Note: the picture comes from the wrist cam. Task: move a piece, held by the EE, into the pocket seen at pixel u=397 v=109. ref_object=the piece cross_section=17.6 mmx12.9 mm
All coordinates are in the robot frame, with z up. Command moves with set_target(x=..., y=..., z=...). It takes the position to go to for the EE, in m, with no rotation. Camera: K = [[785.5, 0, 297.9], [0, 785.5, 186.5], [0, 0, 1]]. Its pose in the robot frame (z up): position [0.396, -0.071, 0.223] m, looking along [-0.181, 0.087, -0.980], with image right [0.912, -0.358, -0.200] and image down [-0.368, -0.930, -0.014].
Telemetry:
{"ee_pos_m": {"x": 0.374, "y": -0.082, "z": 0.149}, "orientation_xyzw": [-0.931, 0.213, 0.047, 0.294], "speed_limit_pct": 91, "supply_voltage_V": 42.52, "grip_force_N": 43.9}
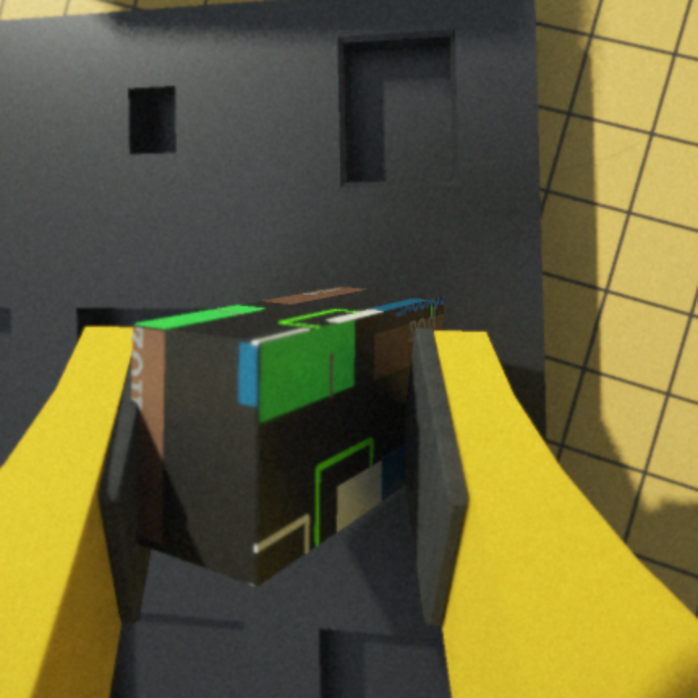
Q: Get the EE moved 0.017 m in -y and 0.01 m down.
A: set_target(x=0.374, y=-0.099, z=0.139)
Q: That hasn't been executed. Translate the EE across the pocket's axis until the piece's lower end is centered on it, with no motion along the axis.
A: set_target(x=0.385, y=-0.053, z=0.149)
